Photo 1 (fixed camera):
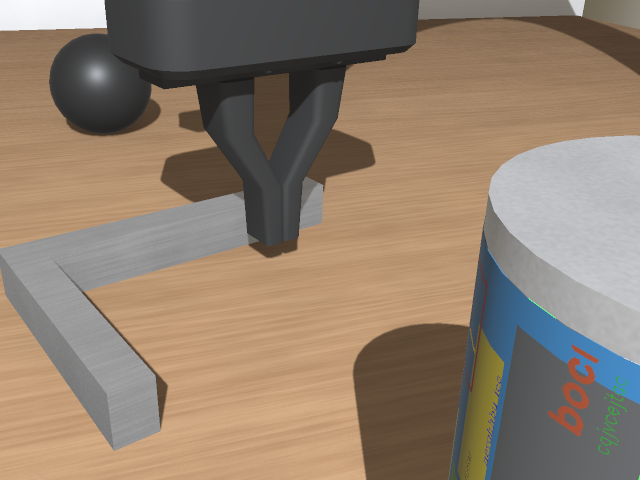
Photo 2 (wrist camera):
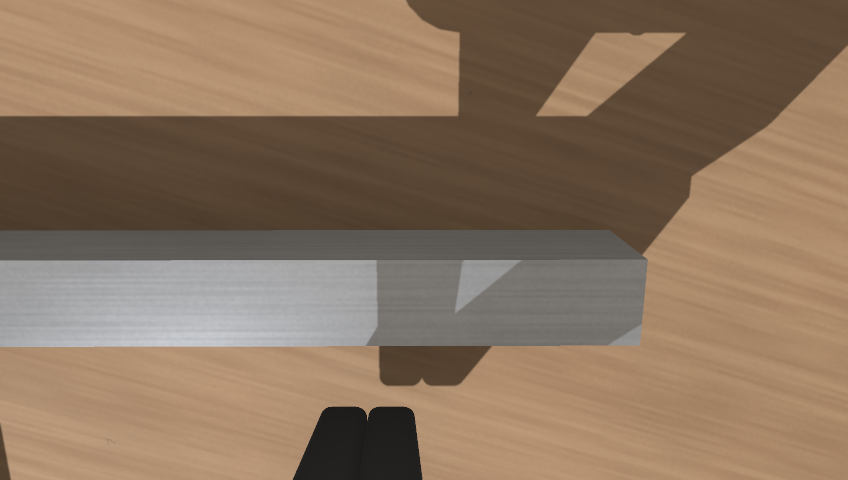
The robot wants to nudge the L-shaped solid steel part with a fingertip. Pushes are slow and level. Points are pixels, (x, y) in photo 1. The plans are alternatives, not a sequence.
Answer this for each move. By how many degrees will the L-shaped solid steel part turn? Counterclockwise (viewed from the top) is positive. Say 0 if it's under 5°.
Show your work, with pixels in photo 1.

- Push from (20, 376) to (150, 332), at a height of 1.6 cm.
Center of mass: (146, 268)
Looking along the push, its line passes 5.4 cm right of the center of mass.
Pushing on the right turns it counterclockwise.
Answer: 16

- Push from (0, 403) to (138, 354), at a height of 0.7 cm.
Center of mass: (146, 268)
Looking along the push, its line passes 5.1 cm right of the center of mass.
Pushing on the right turns it counterclockwise.
Answer: 14
